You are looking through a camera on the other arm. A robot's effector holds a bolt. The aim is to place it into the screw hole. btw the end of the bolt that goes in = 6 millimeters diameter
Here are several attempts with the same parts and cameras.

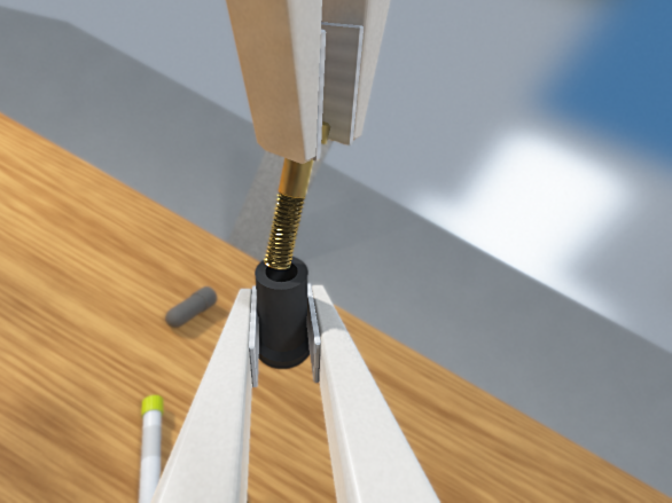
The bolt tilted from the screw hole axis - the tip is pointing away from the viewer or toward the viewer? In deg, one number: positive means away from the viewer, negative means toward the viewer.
-16
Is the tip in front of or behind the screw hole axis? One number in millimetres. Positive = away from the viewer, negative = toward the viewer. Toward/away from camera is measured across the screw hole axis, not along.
1.0
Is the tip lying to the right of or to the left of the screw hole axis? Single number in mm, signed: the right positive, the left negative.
-0.9
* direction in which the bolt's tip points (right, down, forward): [-0.22, 0.93, 0.29]

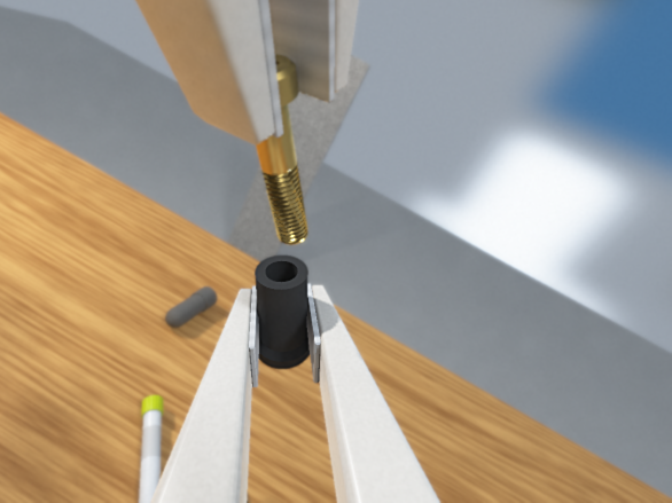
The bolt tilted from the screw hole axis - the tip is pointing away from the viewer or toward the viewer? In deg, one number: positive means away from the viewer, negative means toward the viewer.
10
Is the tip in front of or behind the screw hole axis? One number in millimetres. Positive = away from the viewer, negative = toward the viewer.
-3.8
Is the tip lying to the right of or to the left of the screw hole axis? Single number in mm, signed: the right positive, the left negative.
2.4
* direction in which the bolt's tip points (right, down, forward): [0.11, 0.70, 0.70]

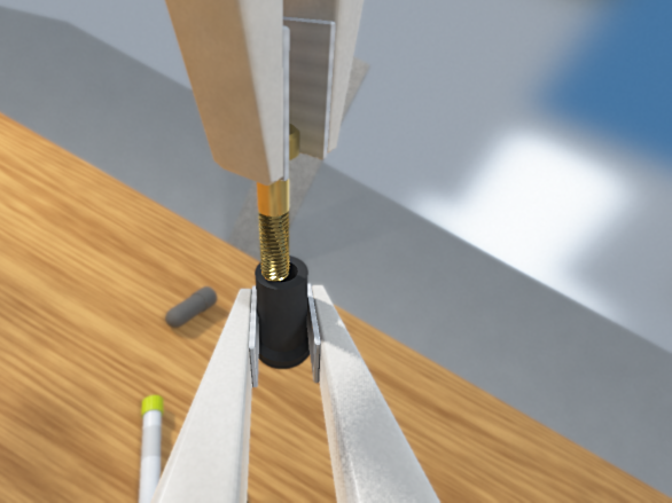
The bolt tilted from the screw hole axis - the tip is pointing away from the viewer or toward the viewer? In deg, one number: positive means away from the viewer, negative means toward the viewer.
0
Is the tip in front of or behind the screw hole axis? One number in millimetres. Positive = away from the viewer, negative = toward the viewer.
-1.3
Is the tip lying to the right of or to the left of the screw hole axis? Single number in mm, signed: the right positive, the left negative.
-1.3
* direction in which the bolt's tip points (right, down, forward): [-0.03, 0.82, 0.58]

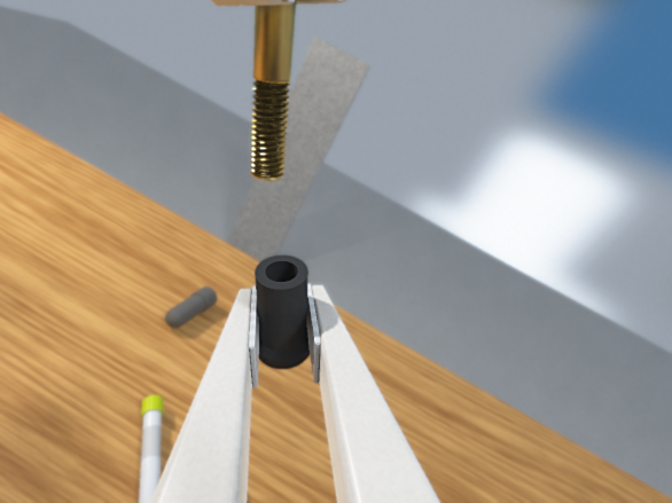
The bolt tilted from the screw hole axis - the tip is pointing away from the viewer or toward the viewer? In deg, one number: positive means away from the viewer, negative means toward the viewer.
-4
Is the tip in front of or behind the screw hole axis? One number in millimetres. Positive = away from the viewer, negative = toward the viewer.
-0.8
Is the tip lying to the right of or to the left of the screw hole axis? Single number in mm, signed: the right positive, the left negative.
-2.1
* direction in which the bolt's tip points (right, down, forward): [-0.10, 0.86, 0.51]

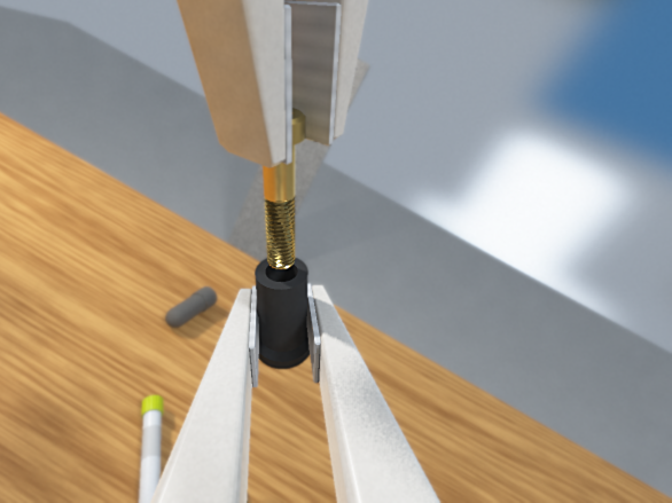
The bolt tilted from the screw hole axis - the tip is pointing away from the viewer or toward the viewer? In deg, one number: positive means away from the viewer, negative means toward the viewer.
0
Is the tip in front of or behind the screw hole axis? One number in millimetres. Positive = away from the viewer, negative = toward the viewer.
0.0
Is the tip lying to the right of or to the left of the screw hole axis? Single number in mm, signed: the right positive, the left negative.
0.0
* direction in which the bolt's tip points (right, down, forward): [-0.02, 0.82, 0.57]

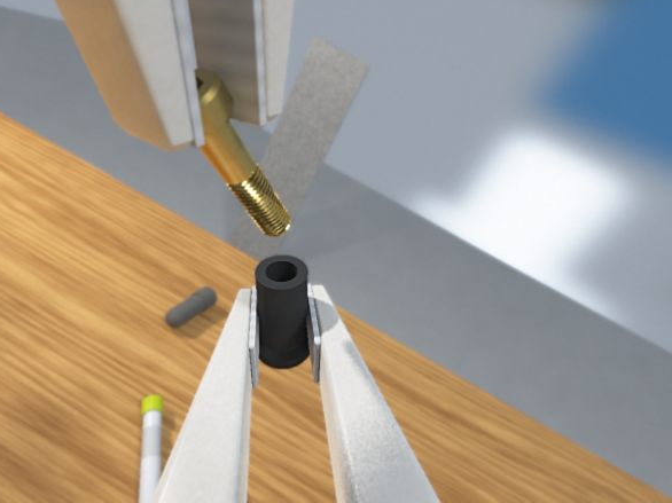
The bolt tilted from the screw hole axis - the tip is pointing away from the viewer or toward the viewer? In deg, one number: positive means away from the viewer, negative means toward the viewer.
21
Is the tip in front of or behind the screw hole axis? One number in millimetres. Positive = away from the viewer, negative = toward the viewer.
-1.6
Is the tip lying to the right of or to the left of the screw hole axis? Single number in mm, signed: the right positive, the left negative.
-0.7
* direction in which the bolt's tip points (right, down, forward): [0.30, 0.51, 0.80]
